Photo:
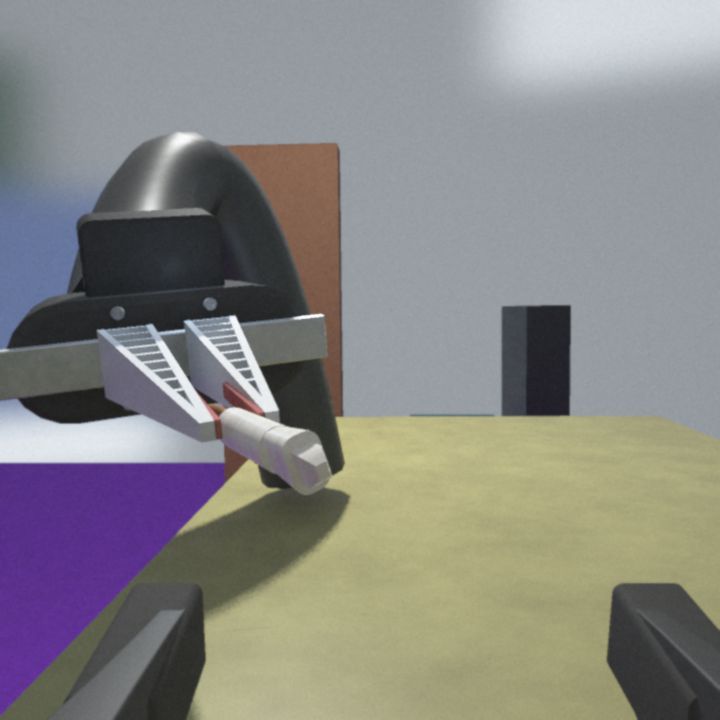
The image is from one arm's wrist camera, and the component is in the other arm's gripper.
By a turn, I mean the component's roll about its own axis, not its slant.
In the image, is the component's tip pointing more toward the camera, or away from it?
toward
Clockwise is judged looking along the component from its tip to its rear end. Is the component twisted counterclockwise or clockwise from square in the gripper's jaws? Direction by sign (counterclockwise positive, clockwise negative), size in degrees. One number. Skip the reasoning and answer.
14
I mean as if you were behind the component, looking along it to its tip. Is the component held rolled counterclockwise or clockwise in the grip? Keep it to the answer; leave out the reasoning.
clockwise
